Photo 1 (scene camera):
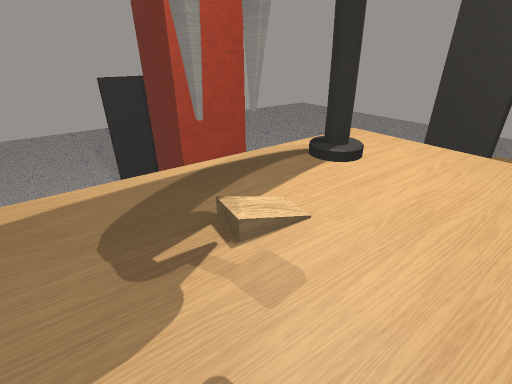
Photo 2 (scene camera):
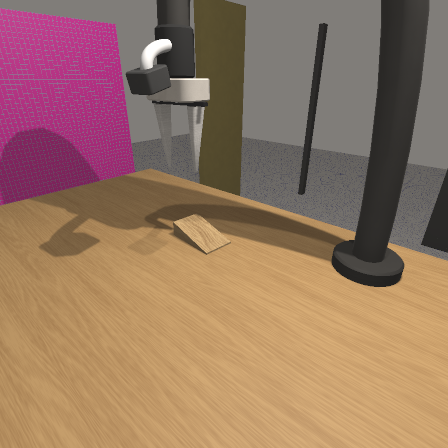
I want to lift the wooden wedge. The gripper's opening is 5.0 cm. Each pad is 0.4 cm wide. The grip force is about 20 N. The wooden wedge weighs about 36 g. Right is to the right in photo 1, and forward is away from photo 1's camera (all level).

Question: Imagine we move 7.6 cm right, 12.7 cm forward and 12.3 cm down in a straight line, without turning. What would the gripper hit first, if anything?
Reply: The table
